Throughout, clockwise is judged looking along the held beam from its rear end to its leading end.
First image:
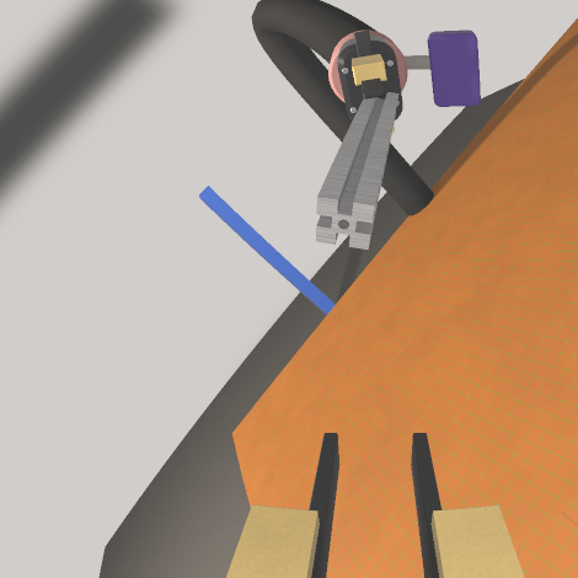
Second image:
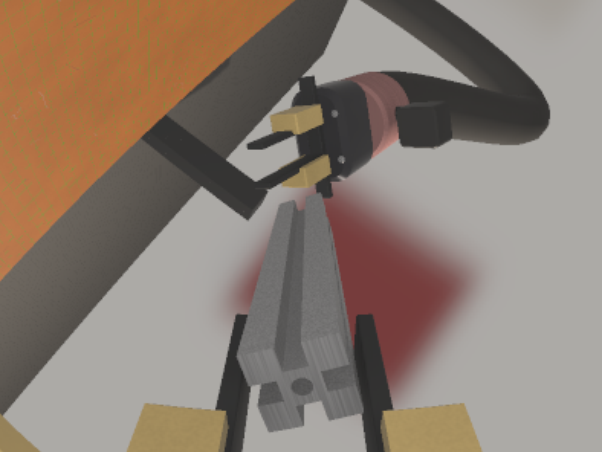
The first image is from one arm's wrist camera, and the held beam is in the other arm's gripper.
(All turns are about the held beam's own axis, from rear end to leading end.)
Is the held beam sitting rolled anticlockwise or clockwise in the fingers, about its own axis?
anticlockwise
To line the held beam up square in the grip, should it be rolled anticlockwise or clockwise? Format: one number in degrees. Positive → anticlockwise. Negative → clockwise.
-16
